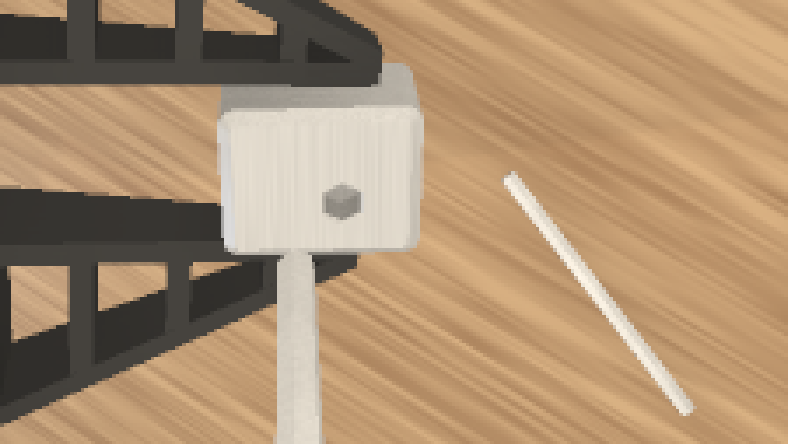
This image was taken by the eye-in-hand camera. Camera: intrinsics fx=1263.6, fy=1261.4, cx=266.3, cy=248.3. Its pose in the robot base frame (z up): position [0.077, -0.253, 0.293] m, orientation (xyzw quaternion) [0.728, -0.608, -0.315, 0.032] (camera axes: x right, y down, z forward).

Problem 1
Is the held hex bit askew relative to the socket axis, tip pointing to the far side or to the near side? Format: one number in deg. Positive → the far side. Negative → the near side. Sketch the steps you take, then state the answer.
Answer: Tip at (296, 265)
30 mm back along its center line: (299, 422)
If it were straight, that would be at (300, 432)
The difference has a component of 10.4 px to the near side
At about 8.73 px/mm, that's 10.4 / 8.73 = 1.2 mm
Its back end leans asin(1.2 / 30) = 2° that way, so its tip points to the far side
Answer: 2

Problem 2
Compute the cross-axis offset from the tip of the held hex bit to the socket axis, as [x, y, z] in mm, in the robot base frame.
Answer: [-1.7, -5.6, -2.6]

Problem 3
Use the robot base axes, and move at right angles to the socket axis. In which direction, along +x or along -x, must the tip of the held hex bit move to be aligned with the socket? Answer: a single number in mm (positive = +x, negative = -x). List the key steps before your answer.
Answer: Move right ≈ 5.9 mm, along [0.14, -0.90, -0.41]
Move to the far side ≈ 2.6 mm, along [-0.99, -0.12, -0.06]
x: 5.9 × 0.14 + 2.6 × -0.99 = -1.7 mm
Answer: -1.7

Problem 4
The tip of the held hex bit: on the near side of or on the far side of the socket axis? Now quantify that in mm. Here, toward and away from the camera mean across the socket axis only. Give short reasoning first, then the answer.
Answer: Tip at (296, 265), socket at (342, 204)
Gap along the axis ≈ 18.9 mm
Pushed straight in, it lands at (294, 189)
Its miss has a component of 18.2 px to the near side
Scale that way ≈ 7.07 px/mm
Offset = 18.2 / 7.07 = 2.6 mm
Answer: Near side, 2.6 mm

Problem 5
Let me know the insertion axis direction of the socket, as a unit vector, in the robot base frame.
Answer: [0.00, 0.41, -0.91]

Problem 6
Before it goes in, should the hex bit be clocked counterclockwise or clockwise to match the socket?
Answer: clockwise

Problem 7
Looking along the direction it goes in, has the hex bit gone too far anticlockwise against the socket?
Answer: Yes
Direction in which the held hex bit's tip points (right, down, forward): [0.01, -0.46, 0.89]
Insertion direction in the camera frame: [0.01, -0.50, 0.87]
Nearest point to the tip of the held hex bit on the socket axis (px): (349, 282)
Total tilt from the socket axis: 2 deg
